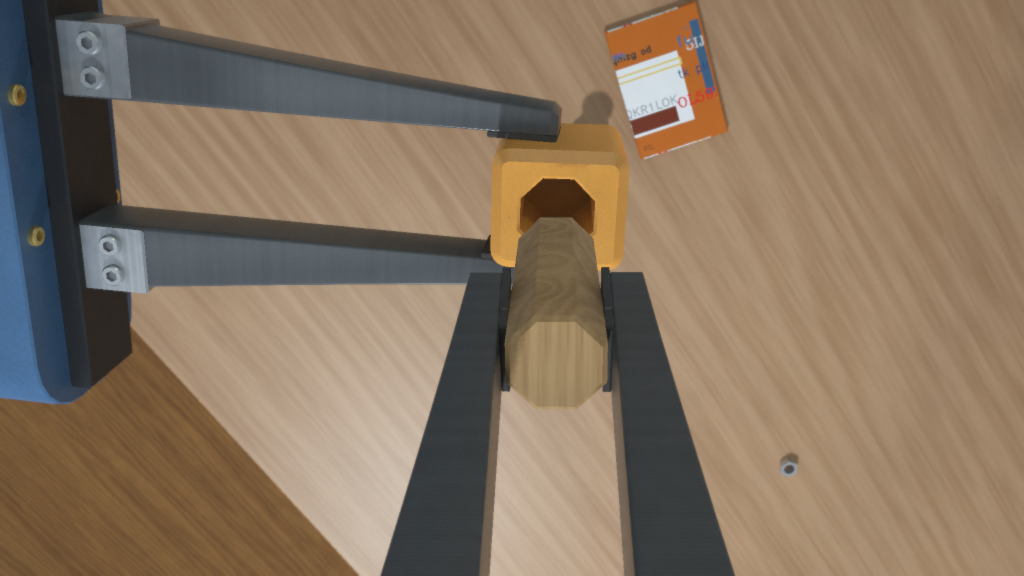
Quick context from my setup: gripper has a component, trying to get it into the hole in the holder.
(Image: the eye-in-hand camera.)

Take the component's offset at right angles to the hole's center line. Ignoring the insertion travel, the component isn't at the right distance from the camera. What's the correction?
Bring it closer to the camera.
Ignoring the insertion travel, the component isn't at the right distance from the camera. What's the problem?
It's too far from the camera.
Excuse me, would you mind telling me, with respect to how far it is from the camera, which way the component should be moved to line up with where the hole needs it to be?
Nearer the camera
